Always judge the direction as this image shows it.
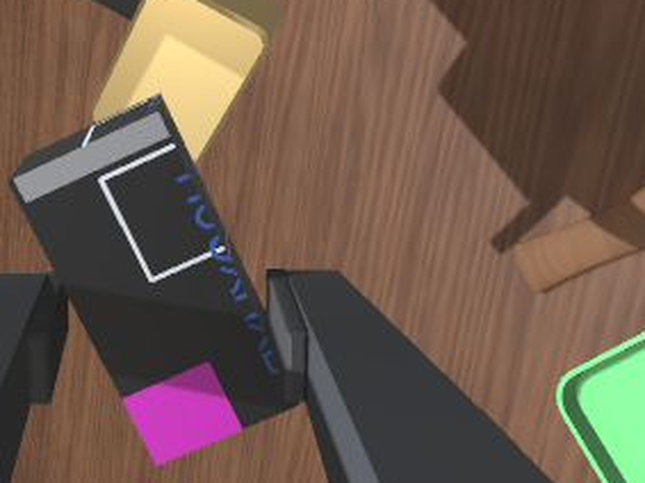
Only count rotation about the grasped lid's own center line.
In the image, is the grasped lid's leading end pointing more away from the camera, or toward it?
away
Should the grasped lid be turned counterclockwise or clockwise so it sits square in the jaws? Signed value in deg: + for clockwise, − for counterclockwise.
25
